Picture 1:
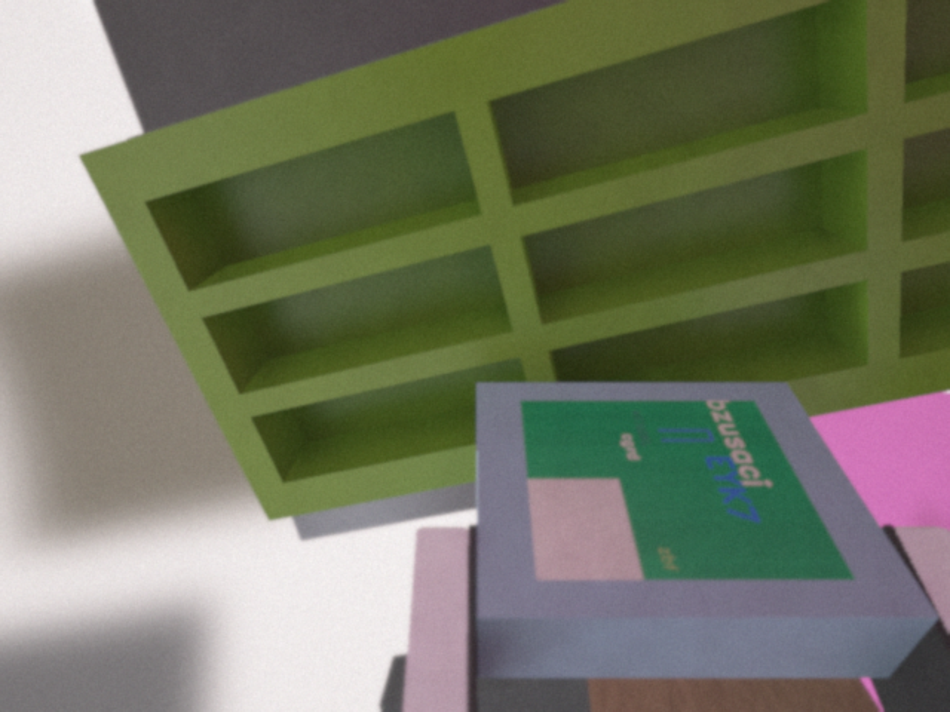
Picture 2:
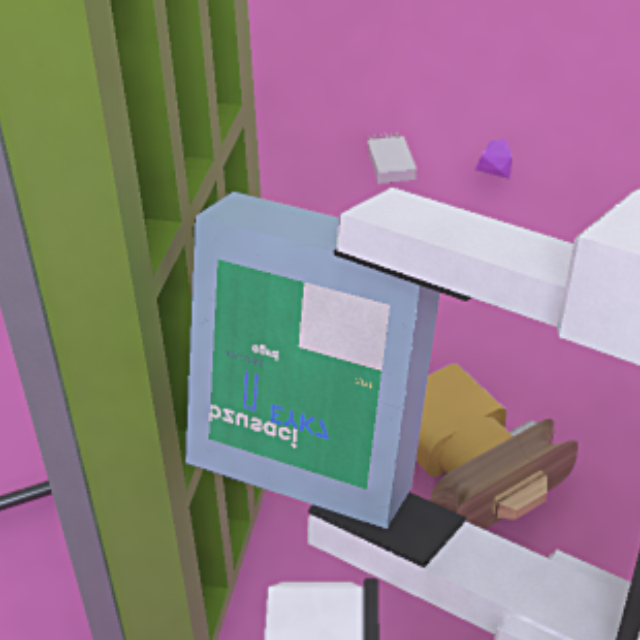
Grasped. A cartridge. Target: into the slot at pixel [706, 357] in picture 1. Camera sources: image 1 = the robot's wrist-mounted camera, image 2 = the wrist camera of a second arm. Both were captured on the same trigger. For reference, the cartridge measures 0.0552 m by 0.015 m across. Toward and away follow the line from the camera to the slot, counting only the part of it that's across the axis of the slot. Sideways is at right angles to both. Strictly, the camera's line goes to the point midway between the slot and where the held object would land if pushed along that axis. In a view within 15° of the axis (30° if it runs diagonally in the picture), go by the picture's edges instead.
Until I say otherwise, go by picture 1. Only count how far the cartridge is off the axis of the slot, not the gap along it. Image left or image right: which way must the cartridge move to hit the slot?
Image right

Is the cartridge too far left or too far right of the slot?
left

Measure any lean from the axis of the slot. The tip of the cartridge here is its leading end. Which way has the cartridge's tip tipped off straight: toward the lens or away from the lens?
Toward the lens, by 11°.

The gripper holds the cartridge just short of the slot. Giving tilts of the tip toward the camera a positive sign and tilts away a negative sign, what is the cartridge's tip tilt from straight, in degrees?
+11°

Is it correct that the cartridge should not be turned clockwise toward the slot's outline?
Yes

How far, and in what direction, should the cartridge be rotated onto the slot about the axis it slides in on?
16 degrees counterclockwise
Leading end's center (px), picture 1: [625, 413]
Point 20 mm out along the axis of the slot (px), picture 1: [743, 411]
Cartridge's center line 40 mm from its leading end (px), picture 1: [685, 616]
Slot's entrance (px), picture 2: [185, 373]
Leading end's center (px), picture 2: [208, 330]
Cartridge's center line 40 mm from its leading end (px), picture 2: [394, 383]
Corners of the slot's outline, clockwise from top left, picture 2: [184, 243], [208, 434], [186, 491], [156, 299]
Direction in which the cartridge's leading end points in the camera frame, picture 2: [-0.93, -0.24, 0.28]
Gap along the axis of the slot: 7.9 mm
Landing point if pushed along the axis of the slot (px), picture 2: [171, 325]
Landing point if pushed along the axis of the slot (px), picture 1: [618, 393]
